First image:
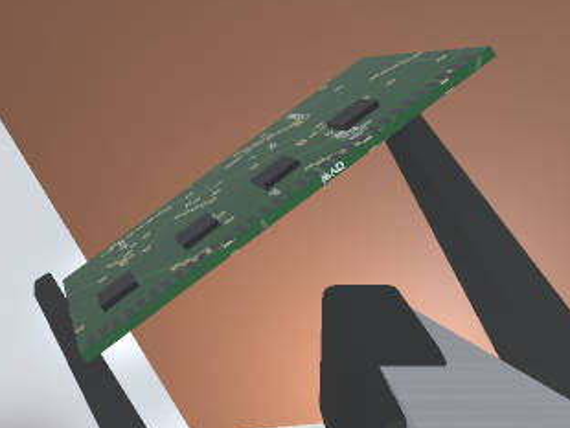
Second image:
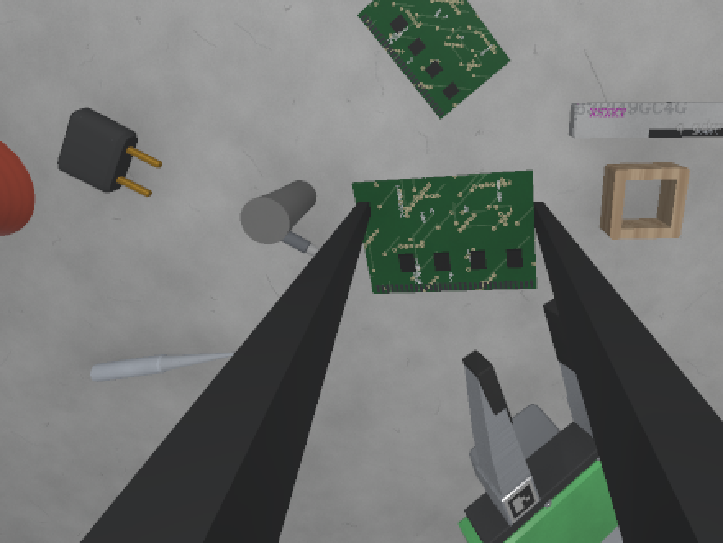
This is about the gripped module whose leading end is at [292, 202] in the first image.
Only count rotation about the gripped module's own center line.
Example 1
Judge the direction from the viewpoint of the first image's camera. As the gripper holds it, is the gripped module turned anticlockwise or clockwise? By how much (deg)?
6° anticlockwise
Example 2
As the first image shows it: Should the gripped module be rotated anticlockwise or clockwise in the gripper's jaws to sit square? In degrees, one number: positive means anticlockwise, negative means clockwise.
-6
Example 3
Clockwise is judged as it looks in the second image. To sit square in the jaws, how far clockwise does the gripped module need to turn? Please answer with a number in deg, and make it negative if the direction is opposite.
-6
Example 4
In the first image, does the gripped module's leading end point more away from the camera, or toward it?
toward
